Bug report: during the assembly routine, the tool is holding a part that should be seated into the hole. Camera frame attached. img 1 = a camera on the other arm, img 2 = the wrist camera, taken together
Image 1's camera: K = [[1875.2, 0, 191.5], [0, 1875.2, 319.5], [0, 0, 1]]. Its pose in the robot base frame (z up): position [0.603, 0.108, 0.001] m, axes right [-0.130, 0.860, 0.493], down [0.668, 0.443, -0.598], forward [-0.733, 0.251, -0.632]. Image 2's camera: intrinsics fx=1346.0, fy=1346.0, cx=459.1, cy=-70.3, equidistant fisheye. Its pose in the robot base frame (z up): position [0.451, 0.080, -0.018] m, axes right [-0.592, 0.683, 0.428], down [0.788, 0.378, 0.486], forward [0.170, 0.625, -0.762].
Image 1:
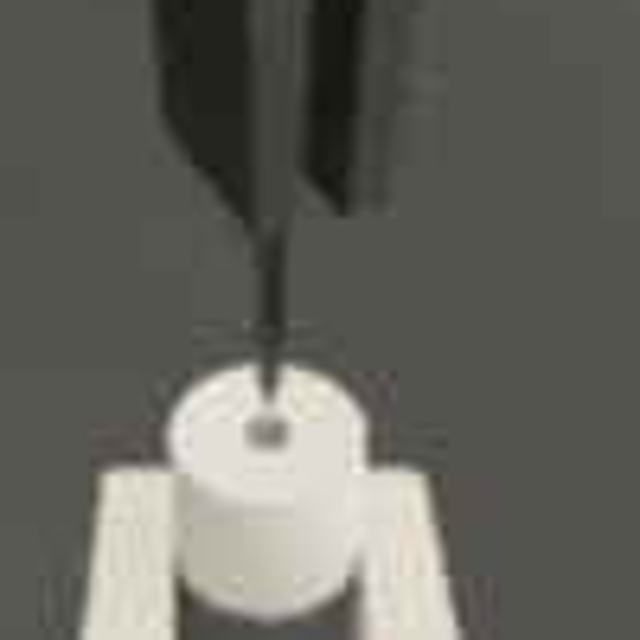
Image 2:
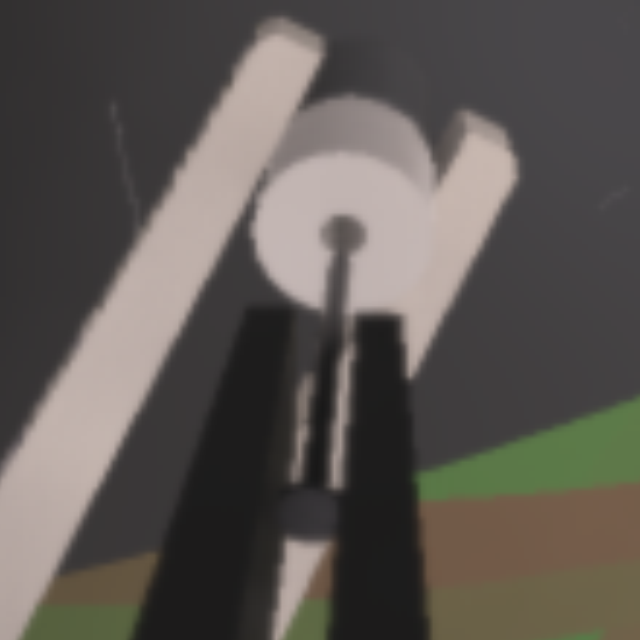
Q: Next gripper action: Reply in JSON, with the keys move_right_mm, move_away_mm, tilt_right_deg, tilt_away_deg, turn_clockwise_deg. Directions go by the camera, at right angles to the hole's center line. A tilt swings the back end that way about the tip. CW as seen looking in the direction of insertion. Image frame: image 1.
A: {"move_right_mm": 0.0, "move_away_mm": 0.0, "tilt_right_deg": 0, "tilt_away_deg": 0, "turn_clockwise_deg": 0}
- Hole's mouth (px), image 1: (267, 433)
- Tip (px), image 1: (268, 408)
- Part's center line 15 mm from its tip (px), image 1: (272, 264)
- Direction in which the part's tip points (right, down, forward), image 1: [0.01, 0.74, 0.67]
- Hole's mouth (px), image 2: (343, 235)
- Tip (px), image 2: (341, 249)
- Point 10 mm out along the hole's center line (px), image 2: (336, 289)
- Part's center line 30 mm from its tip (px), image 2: (317, 453)
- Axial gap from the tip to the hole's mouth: 2.9 mm
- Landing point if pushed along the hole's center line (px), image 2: (343, 235)
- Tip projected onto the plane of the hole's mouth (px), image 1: (267, 433)

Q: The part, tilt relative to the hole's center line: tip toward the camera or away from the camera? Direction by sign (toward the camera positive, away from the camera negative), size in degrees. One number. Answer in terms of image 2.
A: 0

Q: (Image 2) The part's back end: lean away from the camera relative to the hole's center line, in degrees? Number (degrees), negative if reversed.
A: 0
